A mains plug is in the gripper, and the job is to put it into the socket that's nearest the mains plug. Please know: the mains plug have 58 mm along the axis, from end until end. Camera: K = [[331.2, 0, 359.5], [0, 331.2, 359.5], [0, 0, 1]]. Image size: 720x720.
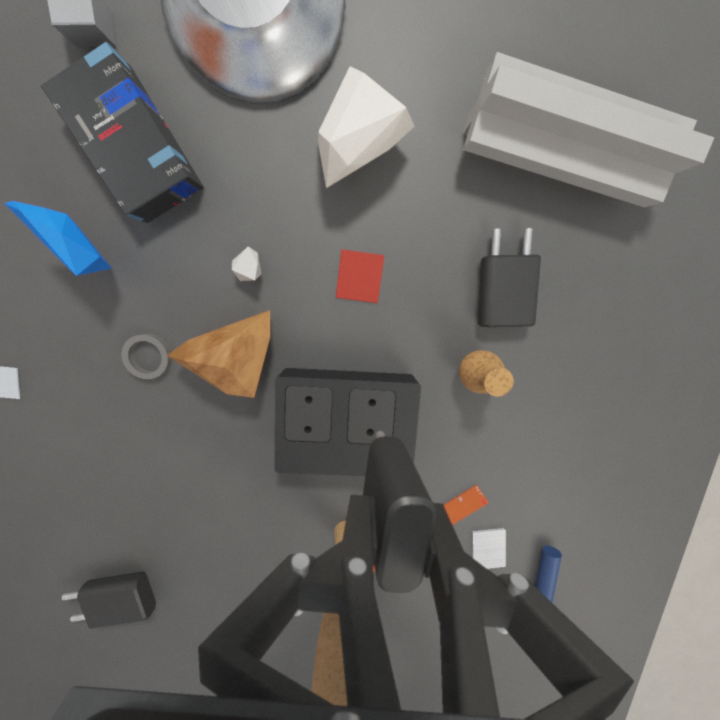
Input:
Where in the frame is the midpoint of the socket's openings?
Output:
[371, 417]
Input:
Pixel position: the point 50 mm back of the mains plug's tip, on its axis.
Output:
[401, 530]
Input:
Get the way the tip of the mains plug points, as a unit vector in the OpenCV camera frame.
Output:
[-0.11, -0.23, 0.97]
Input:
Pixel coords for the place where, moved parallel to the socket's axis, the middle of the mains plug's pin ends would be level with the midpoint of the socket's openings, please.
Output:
[371, 417]
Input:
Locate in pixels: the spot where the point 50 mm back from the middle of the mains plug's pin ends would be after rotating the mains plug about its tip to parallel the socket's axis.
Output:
[388, 527]
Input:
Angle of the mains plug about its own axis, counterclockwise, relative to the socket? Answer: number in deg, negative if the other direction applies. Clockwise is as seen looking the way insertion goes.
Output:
-4
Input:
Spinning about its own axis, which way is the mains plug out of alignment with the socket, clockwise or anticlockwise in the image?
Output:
It's out clockwise.
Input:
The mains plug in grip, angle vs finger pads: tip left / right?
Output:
Left
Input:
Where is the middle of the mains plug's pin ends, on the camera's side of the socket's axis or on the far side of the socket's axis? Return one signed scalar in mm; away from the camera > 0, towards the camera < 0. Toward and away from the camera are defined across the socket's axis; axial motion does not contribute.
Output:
0
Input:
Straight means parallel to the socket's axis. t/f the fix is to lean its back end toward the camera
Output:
true
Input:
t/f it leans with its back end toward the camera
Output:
false
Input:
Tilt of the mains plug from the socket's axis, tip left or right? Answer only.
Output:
Left
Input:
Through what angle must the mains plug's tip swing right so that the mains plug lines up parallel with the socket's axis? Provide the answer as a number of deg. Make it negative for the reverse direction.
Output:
4
